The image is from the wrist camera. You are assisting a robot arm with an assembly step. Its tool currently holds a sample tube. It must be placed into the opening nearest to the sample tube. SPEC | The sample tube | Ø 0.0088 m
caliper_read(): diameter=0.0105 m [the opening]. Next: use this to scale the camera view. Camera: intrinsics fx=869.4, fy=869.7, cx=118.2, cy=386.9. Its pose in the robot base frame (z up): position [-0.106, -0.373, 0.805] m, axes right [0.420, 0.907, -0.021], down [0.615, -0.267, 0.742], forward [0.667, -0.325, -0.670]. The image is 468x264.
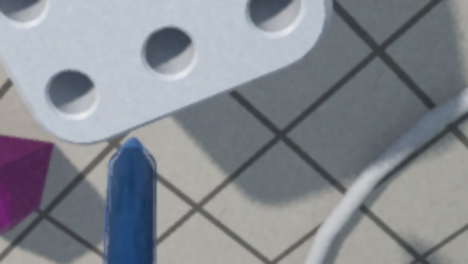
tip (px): (133, 141)

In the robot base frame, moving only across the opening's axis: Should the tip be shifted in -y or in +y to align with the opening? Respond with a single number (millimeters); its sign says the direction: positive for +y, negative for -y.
6.9

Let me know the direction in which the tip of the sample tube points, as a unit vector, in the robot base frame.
[-0.03, 0.02, -1.00]

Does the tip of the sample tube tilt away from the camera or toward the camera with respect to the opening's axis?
toward

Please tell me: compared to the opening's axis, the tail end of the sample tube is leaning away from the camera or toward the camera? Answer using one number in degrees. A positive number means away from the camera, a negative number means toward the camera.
2
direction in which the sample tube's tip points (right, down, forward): [0.03, -0.77, 0.64]
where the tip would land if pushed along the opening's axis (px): (134, 55)
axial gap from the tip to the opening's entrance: 33.3 mm

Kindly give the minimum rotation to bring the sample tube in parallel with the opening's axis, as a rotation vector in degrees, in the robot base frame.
[-1, -2, 0]

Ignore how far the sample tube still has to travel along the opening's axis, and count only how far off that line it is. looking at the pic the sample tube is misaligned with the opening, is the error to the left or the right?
to the left
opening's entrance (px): (169, 53)
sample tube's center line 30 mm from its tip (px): (130, 248)
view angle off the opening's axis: 27 degrees
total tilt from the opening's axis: 2 degrees
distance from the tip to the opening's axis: 7.4 mm
